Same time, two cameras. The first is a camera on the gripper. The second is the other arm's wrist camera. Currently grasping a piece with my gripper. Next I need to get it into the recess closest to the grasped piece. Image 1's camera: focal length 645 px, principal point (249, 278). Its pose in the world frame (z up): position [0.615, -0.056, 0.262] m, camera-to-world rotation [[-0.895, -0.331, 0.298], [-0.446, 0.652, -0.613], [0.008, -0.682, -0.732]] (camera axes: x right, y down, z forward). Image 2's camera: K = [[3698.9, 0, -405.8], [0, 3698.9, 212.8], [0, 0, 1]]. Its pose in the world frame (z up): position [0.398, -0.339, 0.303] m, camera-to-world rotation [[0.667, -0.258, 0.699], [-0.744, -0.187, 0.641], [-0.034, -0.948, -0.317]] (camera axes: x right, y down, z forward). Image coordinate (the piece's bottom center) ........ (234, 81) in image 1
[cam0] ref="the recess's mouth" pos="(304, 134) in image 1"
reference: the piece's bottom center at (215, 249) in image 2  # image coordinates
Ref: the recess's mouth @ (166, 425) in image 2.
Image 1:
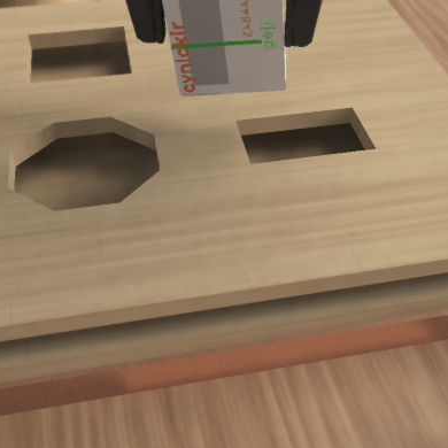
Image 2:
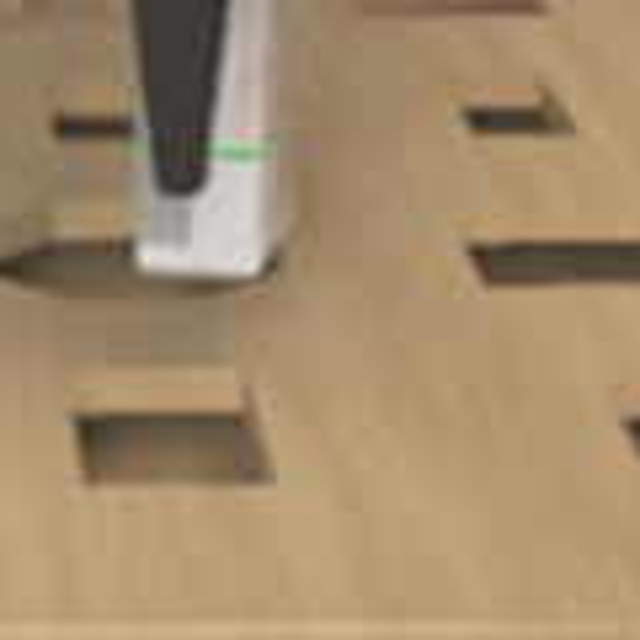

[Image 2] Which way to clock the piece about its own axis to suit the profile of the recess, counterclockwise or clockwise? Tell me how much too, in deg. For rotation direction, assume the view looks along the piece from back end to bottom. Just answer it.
Counterclockwise, 14°
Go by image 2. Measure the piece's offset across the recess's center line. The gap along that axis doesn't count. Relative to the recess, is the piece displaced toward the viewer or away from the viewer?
Away from the viewer
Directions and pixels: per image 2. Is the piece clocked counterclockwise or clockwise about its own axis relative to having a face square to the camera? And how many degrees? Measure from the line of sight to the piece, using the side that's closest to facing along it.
Clockwise, 8°
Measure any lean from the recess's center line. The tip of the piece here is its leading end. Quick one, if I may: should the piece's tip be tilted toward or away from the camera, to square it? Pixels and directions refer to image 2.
Away
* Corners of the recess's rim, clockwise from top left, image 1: (235, 120), (352, 107), (376, 148), (250, 164)
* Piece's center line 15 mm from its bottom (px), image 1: (226, 12)
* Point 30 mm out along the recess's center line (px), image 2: (171, 102)
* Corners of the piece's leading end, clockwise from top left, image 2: (182, 221), (280, 226), (250, 278), (147, 272)
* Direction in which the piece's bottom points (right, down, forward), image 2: [0.02, 0.97, 0.22]
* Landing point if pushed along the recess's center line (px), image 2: (213, 366)
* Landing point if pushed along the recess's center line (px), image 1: (234, 127)
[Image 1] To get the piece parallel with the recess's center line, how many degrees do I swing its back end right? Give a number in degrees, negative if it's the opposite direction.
6
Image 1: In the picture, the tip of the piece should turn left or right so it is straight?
left
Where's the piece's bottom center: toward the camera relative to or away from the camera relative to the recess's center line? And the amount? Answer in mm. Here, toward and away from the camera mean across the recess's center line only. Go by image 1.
Away, 2 mm
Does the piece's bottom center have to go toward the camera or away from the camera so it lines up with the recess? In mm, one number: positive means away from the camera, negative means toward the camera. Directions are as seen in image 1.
-2
